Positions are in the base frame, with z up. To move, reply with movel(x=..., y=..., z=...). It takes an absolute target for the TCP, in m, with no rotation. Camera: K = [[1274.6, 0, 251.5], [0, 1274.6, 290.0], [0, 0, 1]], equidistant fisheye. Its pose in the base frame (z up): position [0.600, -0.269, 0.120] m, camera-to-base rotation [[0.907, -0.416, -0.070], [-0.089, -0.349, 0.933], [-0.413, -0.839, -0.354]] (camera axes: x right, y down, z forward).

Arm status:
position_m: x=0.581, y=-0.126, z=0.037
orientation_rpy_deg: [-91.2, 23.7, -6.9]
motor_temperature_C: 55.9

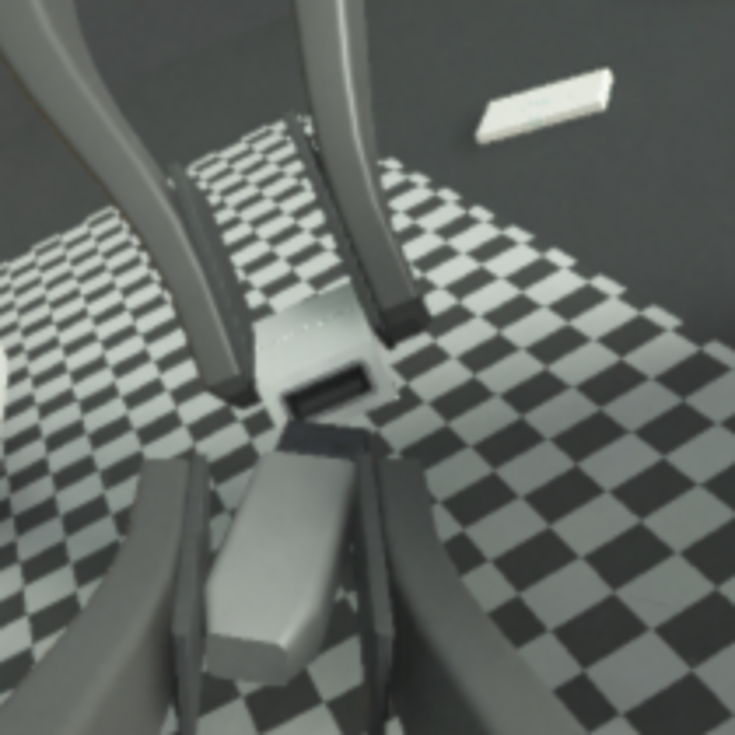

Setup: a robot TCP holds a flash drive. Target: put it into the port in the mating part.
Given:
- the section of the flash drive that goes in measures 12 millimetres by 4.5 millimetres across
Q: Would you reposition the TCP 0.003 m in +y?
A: movel(x=0.581, y=-0.123, z=0.037)
